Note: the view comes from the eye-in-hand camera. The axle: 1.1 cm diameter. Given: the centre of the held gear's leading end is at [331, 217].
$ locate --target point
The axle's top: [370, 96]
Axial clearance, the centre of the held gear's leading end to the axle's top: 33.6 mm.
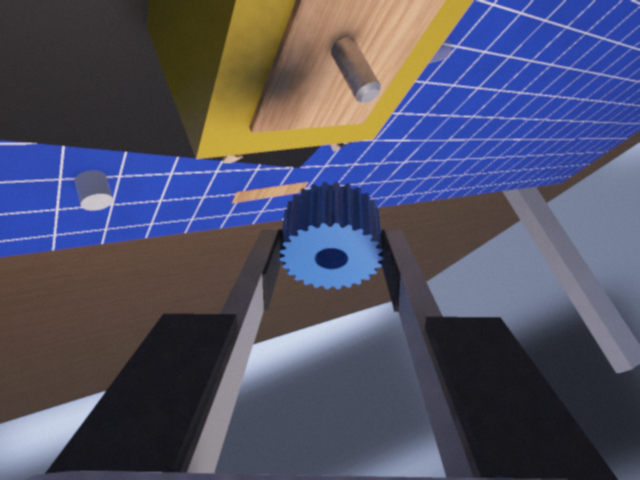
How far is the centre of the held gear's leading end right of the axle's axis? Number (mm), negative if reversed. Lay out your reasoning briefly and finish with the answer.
Leading end at [331, 217], axle at [370, 96]
Gap along the axis ≈ 33.6 mm
Pushed straight on, it lands at [299, 148]
Its miss has a component of 87.1 px left
Scale that way ≈ 2.52 px/mm
Offset = 87.1 / 2.52 = 34.6 mm
Final answer: -34.6

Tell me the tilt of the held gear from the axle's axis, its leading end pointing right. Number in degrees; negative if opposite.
15

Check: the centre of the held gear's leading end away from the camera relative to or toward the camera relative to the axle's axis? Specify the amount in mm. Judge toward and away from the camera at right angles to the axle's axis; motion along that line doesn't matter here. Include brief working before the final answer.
Leading end at [331, 217], axle at [370, 96]
Gap along the axis ≈ 33.6 mm
Pushed straight on, it lands at [299, 148]
Its miss has a component of 11.8 px away from the camera
Scale that way ≈ 1.31 px/mm
Offset = 11.8 / 1.31 = 9.0 mm
Final answer: Away, 9.0 mm

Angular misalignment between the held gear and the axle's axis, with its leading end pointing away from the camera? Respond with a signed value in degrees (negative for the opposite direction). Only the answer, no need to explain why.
28
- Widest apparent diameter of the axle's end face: 19 px
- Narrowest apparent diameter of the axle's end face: 10 px
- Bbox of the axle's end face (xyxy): [361, 89, 378, 102]
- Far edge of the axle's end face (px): [371, 101]
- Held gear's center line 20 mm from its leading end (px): [331, 256]
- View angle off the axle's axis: 59°
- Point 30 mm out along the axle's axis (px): [405, 158]
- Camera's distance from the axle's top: 18.6 cm
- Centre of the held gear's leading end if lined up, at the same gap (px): [409, 166]
